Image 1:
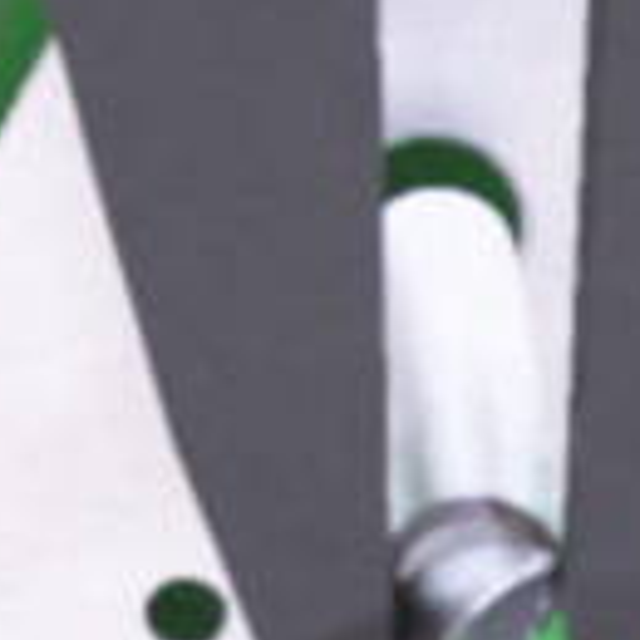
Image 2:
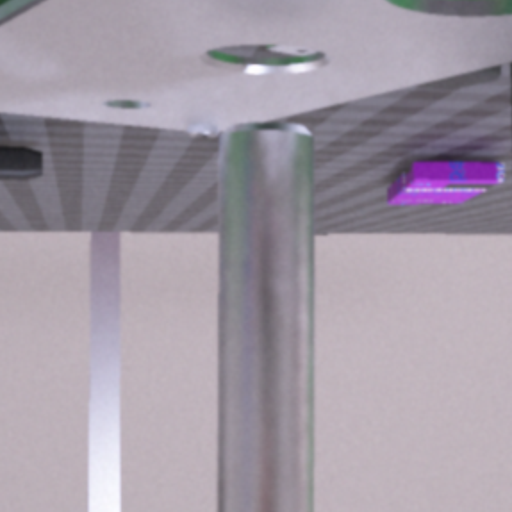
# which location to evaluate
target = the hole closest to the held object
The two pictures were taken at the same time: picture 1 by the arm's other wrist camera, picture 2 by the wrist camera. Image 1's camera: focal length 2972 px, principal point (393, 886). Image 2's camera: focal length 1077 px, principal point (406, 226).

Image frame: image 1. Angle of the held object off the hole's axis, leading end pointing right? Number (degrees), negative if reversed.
0
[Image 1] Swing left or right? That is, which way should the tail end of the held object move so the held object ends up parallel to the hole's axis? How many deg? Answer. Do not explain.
0°
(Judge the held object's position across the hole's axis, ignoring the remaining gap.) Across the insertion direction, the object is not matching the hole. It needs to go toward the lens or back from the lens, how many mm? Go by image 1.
Back from the lens, 1 mm.
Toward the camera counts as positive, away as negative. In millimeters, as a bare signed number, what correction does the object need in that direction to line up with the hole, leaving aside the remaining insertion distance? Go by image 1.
-1
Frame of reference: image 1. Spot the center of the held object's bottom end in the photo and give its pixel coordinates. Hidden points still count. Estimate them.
(435, 259)
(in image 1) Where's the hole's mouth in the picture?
(428, 233)
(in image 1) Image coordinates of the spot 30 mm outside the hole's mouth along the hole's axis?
(453, 422)
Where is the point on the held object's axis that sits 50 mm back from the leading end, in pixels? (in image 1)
(478, 630)
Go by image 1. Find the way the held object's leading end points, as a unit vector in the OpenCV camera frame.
[-0.03, -0.57, 0.82]
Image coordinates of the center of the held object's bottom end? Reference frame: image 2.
(267, 128)
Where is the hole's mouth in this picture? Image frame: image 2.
(266, 59)
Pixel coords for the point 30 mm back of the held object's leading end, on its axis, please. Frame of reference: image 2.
(266, 404)
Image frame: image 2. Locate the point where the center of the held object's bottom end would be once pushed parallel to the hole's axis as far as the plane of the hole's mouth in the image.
(267, 56)
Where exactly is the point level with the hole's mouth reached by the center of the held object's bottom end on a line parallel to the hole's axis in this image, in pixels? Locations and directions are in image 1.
(429, 215)
